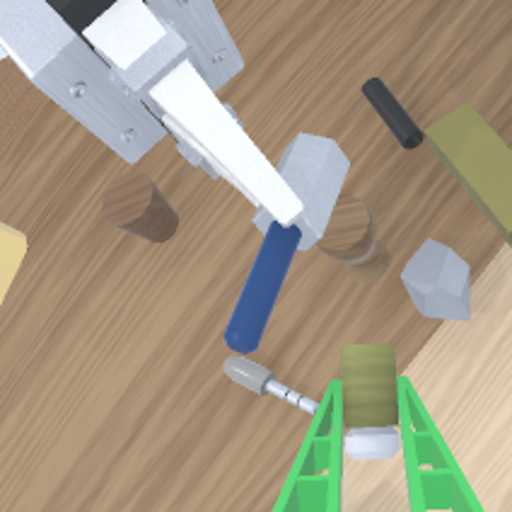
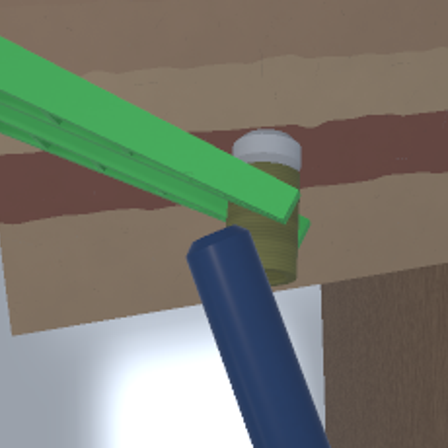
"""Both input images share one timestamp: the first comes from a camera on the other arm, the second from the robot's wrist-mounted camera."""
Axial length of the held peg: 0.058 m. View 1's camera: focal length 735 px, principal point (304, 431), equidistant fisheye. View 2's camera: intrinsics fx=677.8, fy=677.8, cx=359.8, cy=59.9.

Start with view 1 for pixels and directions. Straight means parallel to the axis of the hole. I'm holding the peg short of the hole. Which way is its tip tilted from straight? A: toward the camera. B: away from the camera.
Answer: A
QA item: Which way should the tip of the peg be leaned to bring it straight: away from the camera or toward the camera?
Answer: The tip should be leaned 20.7° away from the camera.
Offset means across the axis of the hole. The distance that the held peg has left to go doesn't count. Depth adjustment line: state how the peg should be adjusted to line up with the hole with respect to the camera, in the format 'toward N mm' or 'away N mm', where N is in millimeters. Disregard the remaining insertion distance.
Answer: toward 2.1 mm
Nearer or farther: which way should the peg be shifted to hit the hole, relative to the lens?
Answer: Nearer
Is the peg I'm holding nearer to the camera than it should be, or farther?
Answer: It's farther than it should be.
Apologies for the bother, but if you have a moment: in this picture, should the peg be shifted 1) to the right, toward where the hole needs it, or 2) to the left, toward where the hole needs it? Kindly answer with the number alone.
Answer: 1
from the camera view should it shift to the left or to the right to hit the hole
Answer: to the right
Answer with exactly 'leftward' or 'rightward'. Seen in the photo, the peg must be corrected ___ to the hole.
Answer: rightward
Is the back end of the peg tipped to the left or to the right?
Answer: right
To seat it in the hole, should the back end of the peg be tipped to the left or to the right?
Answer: left
